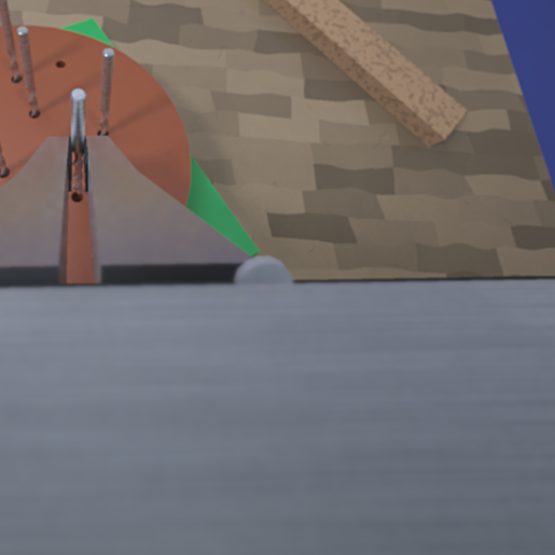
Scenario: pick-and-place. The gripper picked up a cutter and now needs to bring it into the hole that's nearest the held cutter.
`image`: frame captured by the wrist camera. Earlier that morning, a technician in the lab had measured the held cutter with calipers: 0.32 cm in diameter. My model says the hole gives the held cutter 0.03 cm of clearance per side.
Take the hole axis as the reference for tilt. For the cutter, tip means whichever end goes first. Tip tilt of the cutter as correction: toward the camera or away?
As correction, the tip should be tilted 5.4° toward the camera.

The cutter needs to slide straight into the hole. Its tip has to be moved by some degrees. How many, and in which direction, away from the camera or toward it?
5.4 degrees, toward the camera.

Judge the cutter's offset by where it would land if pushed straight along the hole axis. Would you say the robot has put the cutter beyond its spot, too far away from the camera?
Yes

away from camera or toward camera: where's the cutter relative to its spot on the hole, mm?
away from camera, 1 mm

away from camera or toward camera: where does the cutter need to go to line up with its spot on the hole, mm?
toward camera, 1 mm
